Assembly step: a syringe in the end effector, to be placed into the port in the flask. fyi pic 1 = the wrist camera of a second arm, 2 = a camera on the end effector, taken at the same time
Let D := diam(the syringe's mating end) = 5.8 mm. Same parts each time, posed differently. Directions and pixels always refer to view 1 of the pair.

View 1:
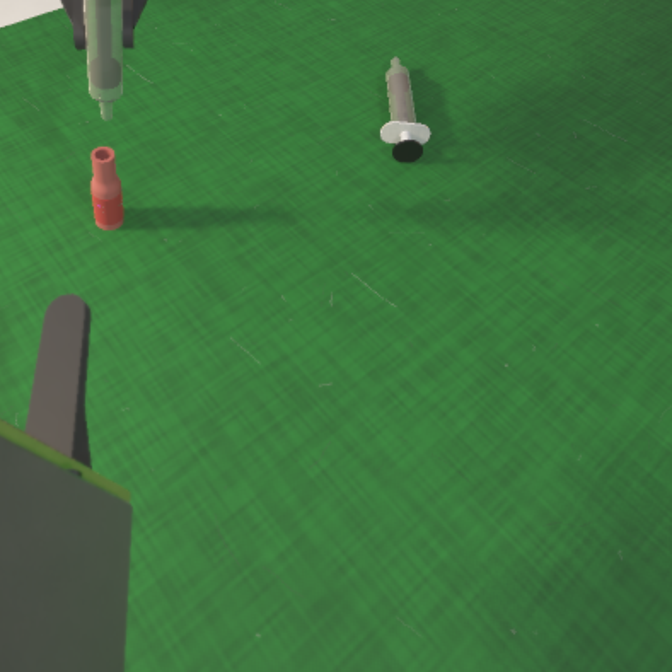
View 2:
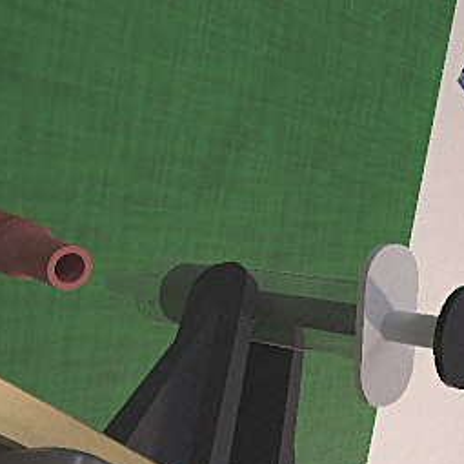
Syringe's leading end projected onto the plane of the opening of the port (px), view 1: (110, 154)
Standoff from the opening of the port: 0.0216 m

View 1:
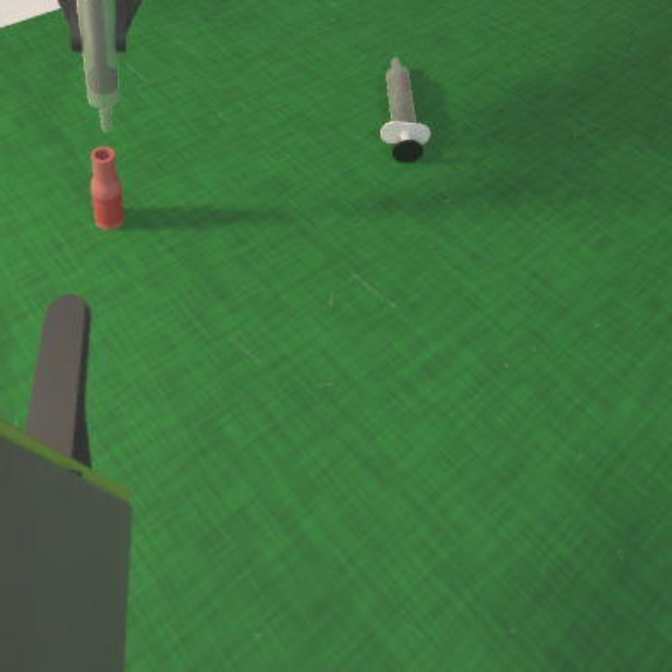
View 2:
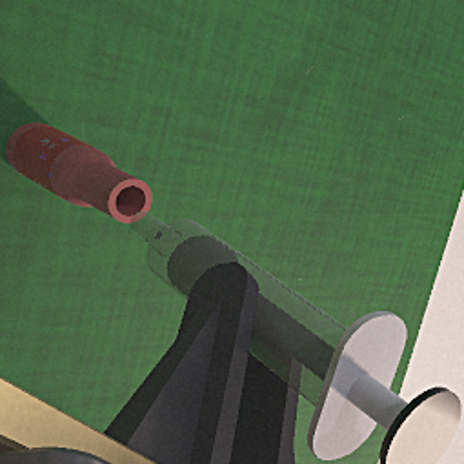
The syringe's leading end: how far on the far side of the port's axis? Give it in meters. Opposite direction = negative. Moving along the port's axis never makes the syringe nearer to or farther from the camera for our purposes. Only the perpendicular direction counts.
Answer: 0.0032
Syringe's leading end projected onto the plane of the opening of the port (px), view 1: (109, 149)
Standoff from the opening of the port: 0.0117 m

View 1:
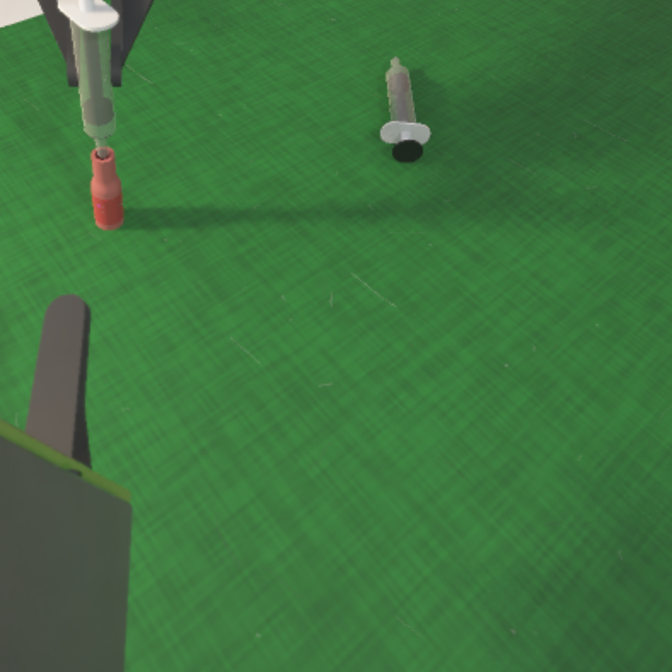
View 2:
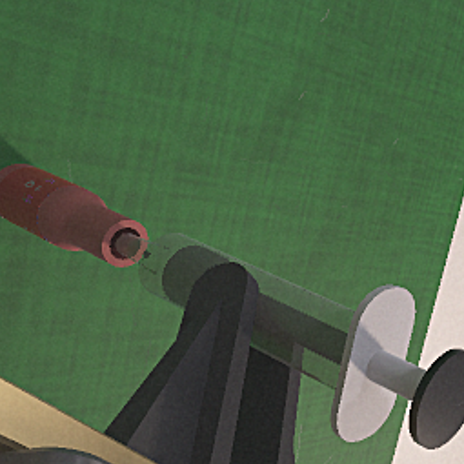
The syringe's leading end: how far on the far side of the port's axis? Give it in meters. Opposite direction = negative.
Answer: 0.0000
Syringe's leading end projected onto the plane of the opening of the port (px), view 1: (102, 154)
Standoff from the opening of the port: 0.0001 m

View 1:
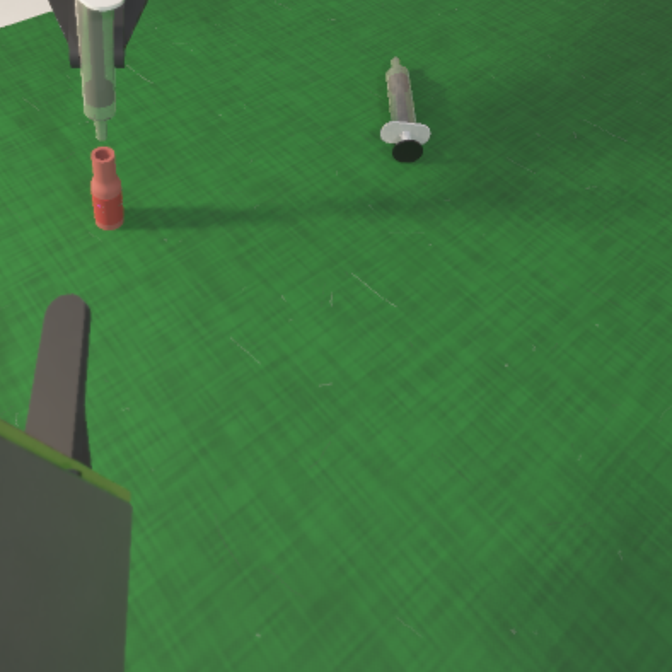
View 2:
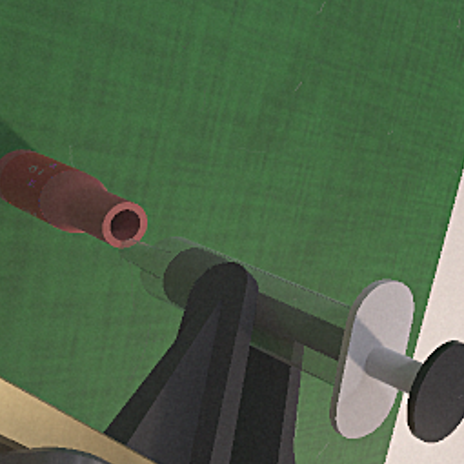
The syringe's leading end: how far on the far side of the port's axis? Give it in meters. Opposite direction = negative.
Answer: 0.0044
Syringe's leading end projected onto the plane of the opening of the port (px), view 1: (103, 147)
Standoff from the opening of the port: 0.0063 m
